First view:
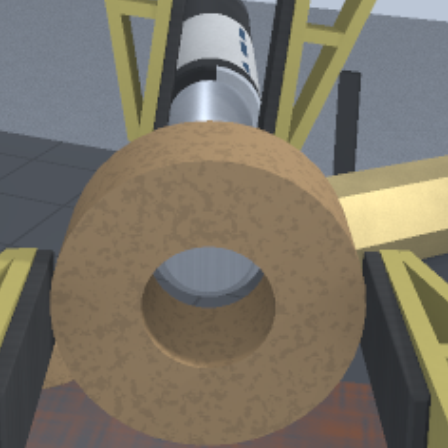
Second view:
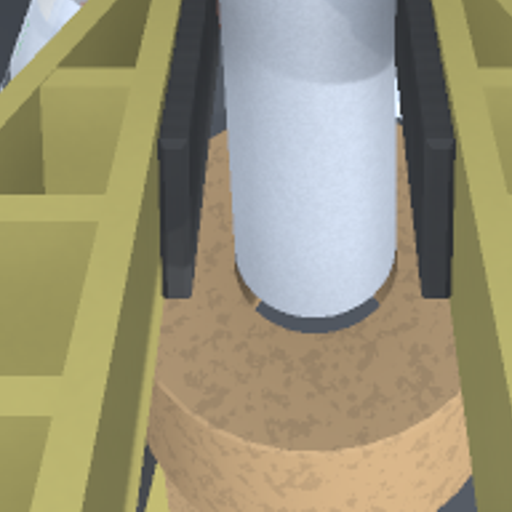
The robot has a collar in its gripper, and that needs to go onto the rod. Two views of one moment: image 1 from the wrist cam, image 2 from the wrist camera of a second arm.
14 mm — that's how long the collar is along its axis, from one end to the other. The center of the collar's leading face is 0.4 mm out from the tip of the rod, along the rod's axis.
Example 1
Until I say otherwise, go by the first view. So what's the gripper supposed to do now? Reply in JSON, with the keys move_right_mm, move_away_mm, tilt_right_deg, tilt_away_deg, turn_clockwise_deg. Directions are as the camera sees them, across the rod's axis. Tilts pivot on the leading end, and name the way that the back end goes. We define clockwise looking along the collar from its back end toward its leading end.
{"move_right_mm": 0.0, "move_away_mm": -0.2, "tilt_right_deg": 0, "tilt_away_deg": 0, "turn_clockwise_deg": 0}
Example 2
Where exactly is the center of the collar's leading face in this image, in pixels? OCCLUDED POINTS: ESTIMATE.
(208, 253)
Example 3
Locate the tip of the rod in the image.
(208, 250)
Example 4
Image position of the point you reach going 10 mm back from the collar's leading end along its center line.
(208, 291)
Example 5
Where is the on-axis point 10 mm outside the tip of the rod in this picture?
(208, 288)
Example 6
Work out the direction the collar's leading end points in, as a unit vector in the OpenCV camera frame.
[-0.01, -0.22, 0.97]
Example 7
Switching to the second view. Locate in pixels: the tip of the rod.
(315, 255)
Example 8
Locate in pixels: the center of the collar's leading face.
(316, 256)
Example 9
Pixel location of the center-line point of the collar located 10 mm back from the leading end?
(318, 322)
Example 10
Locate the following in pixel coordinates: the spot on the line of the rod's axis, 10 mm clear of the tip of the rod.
(317, 321)
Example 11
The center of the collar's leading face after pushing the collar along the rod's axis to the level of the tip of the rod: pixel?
(315, 253)
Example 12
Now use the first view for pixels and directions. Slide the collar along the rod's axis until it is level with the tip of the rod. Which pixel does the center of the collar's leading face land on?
(208, 252)
